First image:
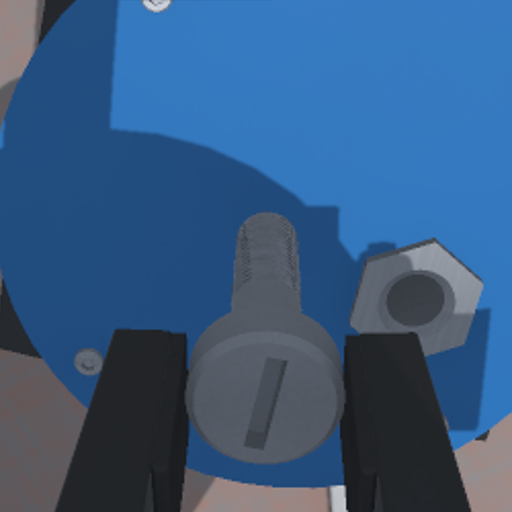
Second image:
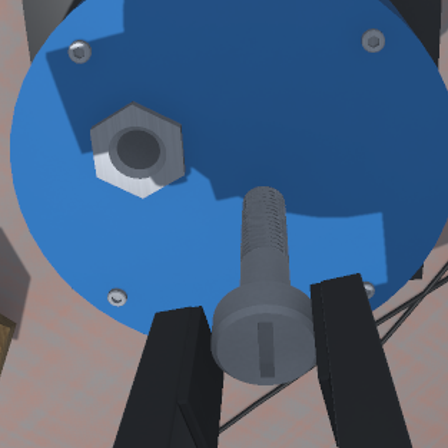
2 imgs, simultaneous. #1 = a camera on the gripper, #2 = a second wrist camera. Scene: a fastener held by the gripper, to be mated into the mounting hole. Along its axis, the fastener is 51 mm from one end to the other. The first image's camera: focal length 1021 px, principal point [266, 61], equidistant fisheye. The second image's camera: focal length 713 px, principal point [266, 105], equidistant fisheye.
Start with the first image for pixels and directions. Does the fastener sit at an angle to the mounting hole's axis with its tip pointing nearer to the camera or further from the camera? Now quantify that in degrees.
0.0 degrees

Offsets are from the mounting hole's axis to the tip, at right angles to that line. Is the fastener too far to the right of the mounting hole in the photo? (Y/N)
N

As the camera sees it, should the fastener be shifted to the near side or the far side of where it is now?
the far side

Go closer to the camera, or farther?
Farther.

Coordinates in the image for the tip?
[267, 238]

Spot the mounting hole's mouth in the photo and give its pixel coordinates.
[416, 305]

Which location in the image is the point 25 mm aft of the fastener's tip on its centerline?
[266, 307]

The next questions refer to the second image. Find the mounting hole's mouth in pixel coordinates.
[137, 153]

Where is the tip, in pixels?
[263, 203]

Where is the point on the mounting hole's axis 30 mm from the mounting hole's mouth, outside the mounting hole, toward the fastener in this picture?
[115, 218]

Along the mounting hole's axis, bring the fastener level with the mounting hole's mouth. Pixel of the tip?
[263, 187]

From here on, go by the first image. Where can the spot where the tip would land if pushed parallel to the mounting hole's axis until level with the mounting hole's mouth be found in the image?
[267, 220]

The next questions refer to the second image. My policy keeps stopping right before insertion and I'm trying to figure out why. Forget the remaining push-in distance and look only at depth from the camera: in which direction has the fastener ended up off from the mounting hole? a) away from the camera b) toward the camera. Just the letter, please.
a

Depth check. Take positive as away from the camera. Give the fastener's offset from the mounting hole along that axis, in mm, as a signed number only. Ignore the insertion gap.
+4.1
